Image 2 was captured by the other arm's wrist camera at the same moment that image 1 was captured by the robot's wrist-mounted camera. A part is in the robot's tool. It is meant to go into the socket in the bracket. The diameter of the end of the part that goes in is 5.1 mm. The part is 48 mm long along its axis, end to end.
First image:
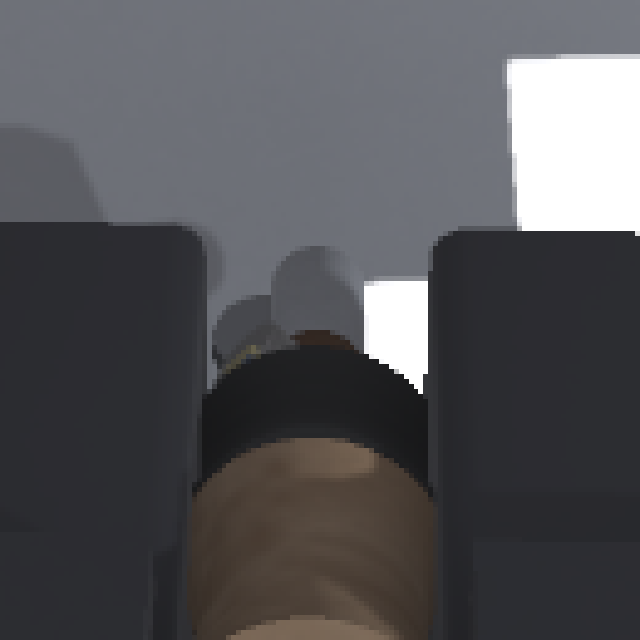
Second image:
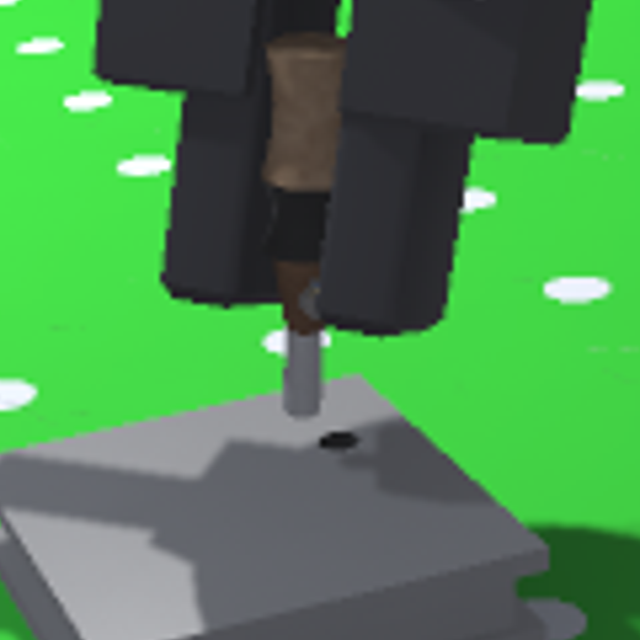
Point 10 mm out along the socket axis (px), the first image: [269, 407]
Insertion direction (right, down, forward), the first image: [-0.07, -0.31, 0.95]
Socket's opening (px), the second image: [338, 440]
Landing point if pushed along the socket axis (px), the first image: [310, 251]

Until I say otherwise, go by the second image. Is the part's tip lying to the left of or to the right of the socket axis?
Left

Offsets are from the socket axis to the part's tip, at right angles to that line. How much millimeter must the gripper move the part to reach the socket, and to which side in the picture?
4.8 mm to the right
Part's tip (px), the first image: [317, 288]
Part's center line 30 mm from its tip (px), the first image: [312, 542]
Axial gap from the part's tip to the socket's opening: 6.6 mm
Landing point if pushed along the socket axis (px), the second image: [304, 455]
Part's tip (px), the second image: [301, 410]
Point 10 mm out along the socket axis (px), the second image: [335, 373]
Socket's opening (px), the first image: [261, 344]

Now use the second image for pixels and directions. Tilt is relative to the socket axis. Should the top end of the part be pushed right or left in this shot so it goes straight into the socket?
Left.

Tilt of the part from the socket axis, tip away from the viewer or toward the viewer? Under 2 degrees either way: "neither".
neither

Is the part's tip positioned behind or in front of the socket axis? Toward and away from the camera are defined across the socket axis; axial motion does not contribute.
In front

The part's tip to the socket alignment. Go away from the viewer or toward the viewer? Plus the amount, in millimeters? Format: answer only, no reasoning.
Away, 3.9 mm
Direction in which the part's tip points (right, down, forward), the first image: [0.00, -0.36, 0.93]
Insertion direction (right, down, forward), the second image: [0.07, 0.83, 0.56]

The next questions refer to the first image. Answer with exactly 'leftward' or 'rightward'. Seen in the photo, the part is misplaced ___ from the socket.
rightward

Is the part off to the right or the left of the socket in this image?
The right
